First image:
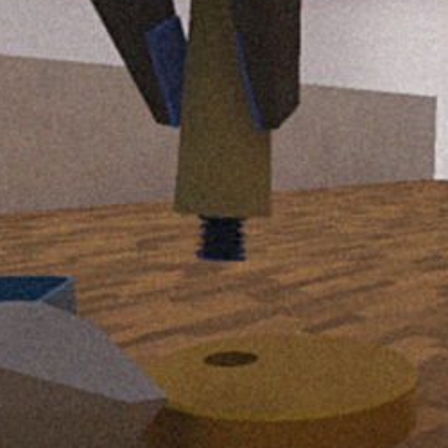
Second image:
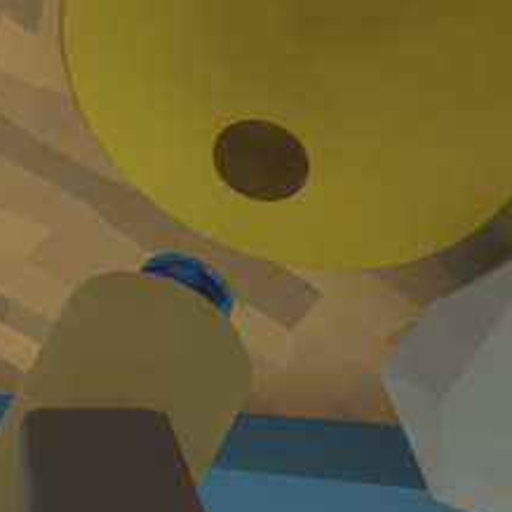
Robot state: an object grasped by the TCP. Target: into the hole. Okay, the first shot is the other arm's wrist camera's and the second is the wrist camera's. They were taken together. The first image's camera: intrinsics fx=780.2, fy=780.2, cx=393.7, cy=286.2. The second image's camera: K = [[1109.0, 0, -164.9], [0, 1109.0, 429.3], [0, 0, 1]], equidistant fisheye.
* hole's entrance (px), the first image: (230, 358)
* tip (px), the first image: (221, 259)
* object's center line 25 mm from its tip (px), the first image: (224, 178)
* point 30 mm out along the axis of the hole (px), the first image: (228, 263)
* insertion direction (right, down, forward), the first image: [-0.02, 0.98, 0.19]
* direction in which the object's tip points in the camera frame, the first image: [-0.07, 0.99, 0.11]
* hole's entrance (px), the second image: (260, 161)
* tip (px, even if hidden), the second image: (185, 292)
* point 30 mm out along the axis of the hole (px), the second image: (224, 279)
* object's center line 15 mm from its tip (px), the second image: (151, 357)
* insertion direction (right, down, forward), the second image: [0.44, -0.74, 0.51]
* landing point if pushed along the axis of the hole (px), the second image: (225, 175)
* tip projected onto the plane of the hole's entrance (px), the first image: (223, 353)

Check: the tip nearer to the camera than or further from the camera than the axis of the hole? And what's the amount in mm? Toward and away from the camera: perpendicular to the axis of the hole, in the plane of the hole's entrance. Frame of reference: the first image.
7.0 mm further

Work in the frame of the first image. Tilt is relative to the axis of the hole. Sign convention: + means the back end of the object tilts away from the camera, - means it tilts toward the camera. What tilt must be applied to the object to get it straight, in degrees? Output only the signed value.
-4.0

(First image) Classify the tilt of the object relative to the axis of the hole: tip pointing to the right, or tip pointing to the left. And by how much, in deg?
3.7° left

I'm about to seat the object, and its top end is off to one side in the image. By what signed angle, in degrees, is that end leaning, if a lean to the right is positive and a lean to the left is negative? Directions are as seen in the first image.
3.7°

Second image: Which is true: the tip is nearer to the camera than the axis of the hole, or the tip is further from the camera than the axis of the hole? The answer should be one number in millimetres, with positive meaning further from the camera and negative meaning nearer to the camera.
5.4

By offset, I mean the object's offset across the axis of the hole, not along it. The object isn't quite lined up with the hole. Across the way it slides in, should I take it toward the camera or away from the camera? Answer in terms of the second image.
toward

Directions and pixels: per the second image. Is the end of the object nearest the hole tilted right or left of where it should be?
right

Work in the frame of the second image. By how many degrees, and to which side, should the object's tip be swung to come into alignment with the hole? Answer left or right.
5.3 degrees, left
